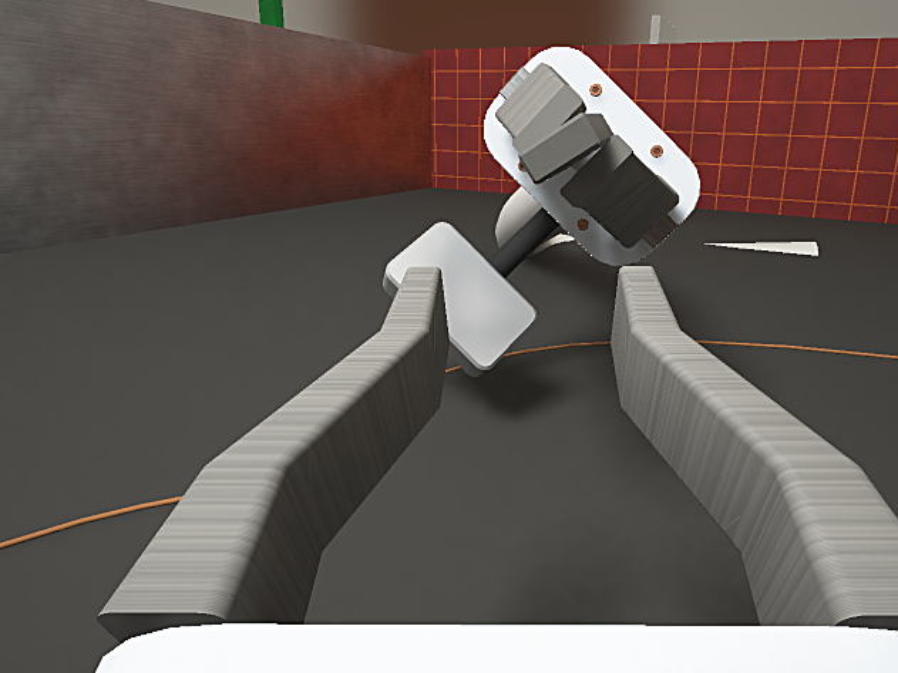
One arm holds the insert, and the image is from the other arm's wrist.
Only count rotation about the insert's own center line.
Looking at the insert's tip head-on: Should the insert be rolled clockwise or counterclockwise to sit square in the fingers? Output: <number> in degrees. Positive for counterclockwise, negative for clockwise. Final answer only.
14
